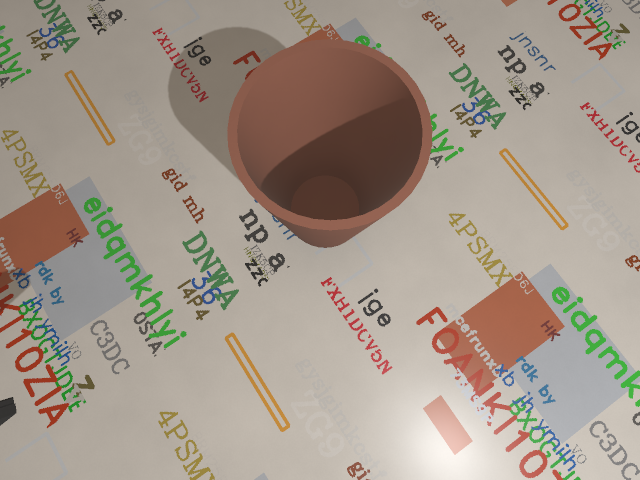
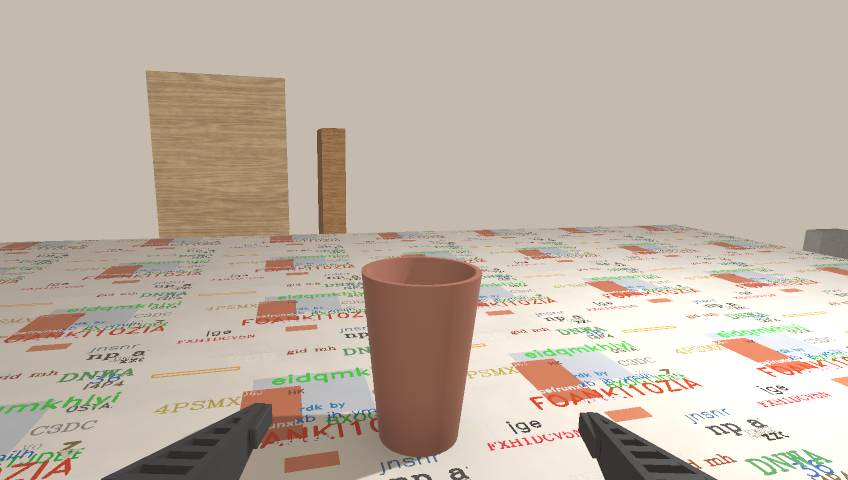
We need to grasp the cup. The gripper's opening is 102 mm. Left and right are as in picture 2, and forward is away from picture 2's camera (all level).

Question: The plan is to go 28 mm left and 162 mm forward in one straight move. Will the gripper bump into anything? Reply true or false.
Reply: true
